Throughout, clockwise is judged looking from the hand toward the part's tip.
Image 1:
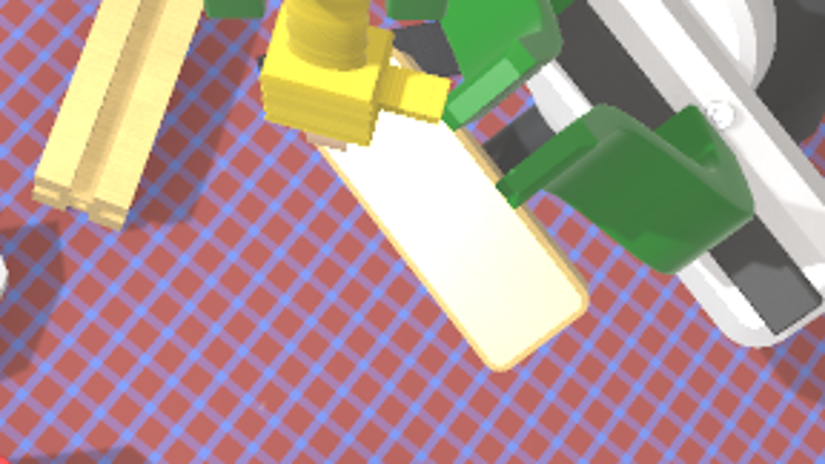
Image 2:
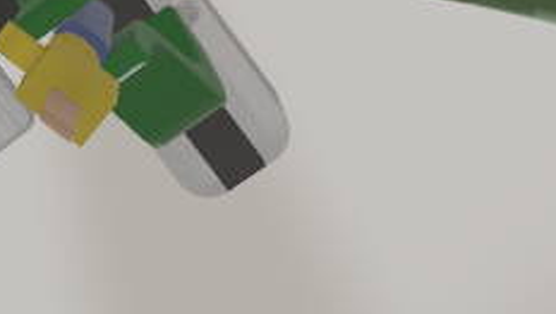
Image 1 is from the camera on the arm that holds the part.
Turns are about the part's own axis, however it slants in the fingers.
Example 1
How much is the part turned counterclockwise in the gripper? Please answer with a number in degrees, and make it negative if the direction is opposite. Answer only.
-15
